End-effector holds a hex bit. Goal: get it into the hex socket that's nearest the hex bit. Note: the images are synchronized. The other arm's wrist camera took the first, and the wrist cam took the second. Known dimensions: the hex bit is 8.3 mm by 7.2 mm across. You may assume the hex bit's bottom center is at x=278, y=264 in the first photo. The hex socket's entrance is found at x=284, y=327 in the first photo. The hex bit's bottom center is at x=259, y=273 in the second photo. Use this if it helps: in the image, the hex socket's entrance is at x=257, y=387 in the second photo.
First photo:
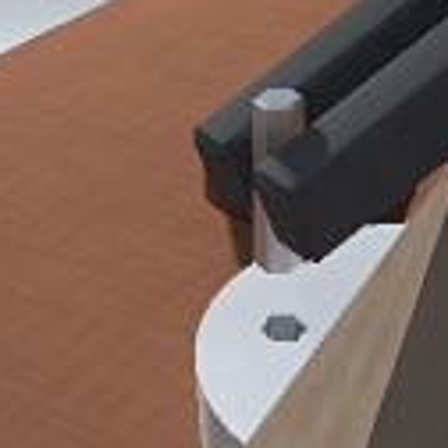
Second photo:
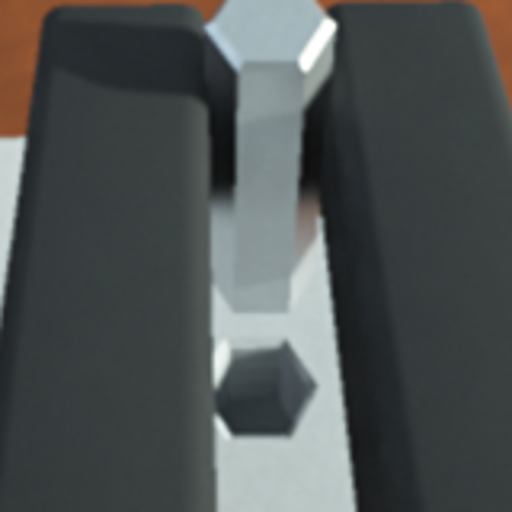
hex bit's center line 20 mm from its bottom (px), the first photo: x=278, y=160
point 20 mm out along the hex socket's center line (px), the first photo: x=285, y=236
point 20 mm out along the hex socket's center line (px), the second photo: x=262, y=257
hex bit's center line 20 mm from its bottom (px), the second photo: x=265, y=119
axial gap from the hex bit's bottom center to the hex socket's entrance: 14.9 mm
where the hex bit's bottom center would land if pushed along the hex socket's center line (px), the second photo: x=255, y=369
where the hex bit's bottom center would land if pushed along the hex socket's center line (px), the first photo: x=277, y=331
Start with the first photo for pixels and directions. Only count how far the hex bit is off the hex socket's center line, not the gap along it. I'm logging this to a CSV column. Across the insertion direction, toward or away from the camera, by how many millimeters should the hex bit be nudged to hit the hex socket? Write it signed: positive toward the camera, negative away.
-1.0
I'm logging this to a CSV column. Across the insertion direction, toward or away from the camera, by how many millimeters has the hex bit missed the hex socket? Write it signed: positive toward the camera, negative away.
1.0
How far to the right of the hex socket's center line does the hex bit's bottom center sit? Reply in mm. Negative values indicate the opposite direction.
-1.3
